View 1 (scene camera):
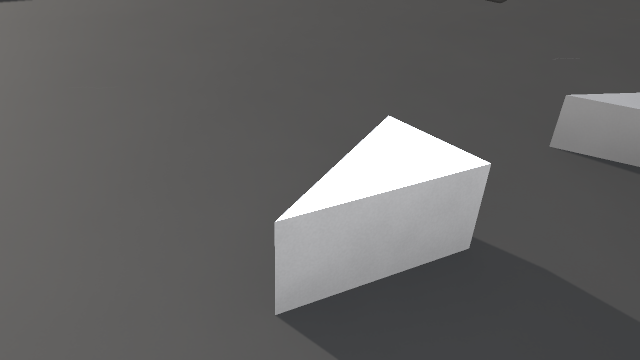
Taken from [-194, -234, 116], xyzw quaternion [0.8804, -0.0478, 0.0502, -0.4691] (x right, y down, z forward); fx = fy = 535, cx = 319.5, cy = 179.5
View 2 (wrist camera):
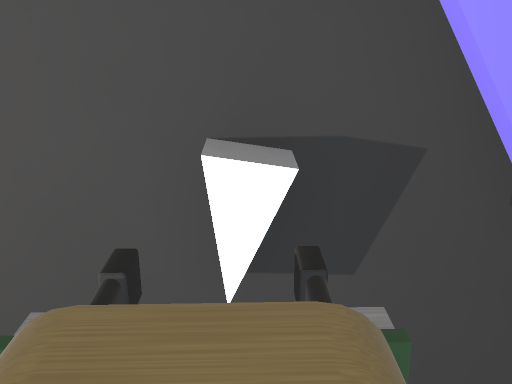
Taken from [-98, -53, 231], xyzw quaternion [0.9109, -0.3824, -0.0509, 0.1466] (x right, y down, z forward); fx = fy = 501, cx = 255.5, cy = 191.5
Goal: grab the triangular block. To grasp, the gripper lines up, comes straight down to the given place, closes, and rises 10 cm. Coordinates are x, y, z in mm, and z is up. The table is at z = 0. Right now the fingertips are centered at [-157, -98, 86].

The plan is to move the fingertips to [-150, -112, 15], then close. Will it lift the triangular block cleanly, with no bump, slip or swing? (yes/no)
yes

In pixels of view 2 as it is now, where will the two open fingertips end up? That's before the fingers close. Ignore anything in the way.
[203, 210] and [310, 209]

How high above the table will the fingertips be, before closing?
15 mm

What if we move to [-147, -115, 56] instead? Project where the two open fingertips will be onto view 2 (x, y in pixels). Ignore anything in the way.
[207, 249] and [336, 247]

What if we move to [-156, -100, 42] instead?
[167, 224] and [288, 223]

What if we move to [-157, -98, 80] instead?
[144, 263] and [292, 261]

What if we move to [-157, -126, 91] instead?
[204, 334] and [356, 331]
